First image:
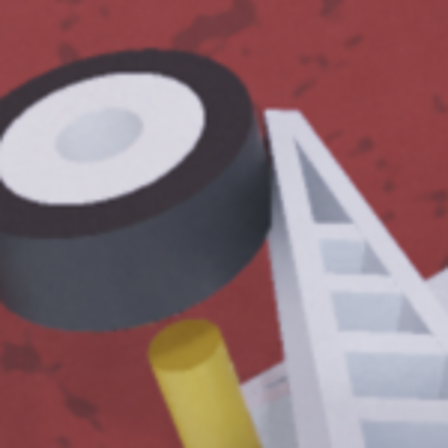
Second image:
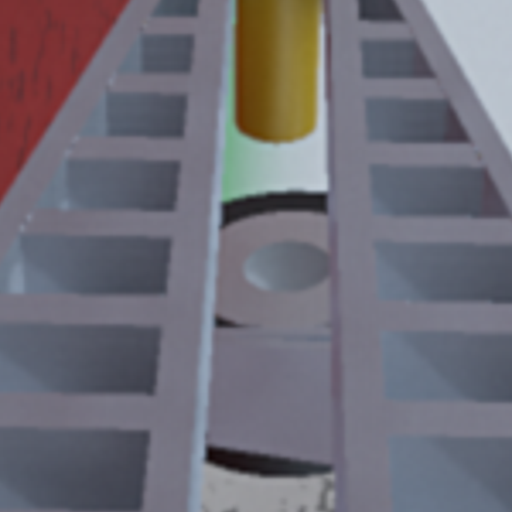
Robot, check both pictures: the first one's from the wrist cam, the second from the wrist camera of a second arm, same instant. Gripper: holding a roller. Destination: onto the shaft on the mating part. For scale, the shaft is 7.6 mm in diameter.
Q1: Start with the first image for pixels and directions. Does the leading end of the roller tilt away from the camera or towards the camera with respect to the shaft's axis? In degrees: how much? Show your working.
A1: If it were straight, the roller would be seen about 57° from end-on
It's seen about 53° from end-on
Its rear end leans 57 - 53 = 4° towards the camera, so its leading end points away from the camera
=> away, 4°
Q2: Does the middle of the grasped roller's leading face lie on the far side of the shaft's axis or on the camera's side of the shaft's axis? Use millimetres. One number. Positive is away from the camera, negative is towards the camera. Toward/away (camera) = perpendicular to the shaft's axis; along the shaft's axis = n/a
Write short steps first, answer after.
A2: The first image: leading end at (127, 228), shaft at (184, 345)
The second image: leading end at (288, 266), shaft at (275, 120)
Let g be the gap along the axis, d the offset away from the first image's camera, and s the offset to the right in the first image
s ≈ -0.9 mm
In the first image it looks 11.7 mm out along the axis: 0.79 g + 0.62 d = 11.7
In the second image it looks 1.4 mm across the axis (right is positive): -0.97 d - 0.23 s = 1.4
Solving: g = 15.8 mm, d = -1.2 mm
=> -1.2
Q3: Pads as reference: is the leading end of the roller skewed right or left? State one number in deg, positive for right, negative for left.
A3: 15
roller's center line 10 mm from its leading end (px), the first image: (101, 144)
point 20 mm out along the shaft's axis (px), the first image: (120, 183)
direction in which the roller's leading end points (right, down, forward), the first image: [0.26, 0.87, 0.42]
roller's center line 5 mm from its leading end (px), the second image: (290, 313)
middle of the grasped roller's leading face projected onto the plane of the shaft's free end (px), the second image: (292, 116)
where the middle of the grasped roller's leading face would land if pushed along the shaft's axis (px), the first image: (178, 356)
